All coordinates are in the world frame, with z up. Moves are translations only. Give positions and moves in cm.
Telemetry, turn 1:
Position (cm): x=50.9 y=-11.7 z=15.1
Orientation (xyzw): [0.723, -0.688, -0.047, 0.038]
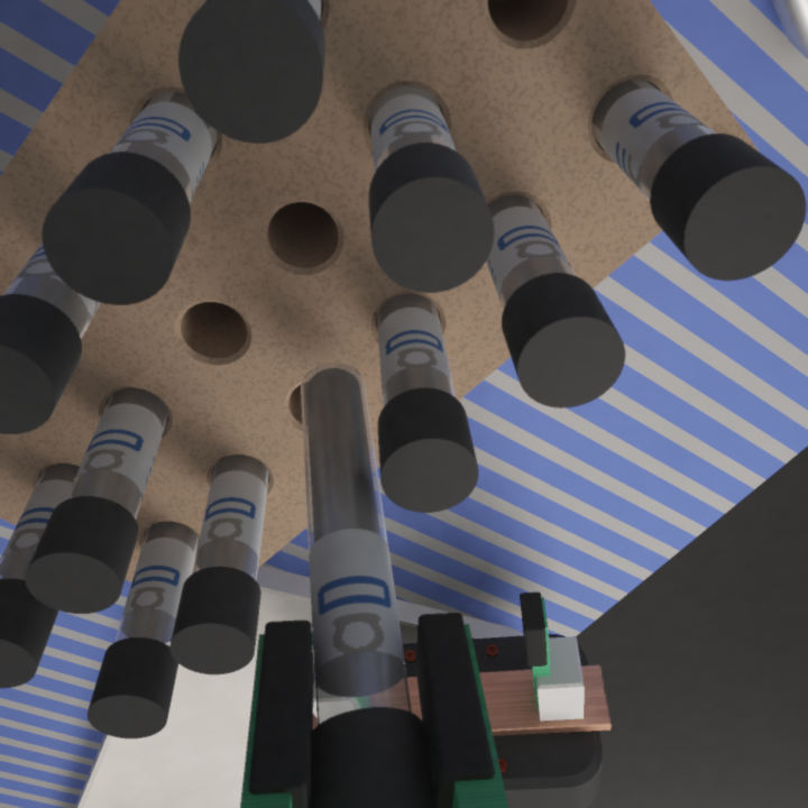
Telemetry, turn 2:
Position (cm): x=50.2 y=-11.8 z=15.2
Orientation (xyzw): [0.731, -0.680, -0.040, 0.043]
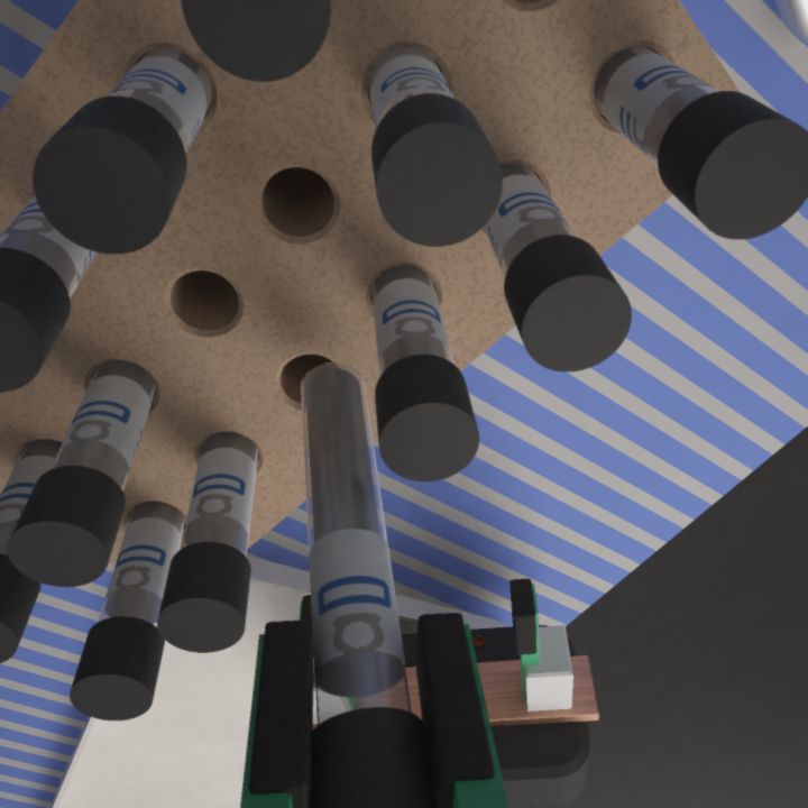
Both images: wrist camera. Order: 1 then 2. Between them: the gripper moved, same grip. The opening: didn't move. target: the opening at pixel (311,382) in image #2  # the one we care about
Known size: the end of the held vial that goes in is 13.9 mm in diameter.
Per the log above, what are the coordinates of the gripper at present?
x=50.2 y=-11.8 z=15.2
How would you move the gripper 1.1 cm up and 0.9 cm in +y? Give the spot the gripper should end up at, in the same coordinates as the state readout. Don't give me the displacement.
x=50.2 y=-10.9 z=16.3
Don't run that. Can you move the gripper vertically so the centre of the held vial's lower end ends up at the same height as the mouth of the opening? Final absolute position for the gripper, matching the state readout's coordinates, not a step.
x=50.2 y=-11.8 z=14.2
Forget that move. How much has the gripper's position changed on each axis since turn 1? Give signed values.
x=-0.7 y=-0.1 z=0.1
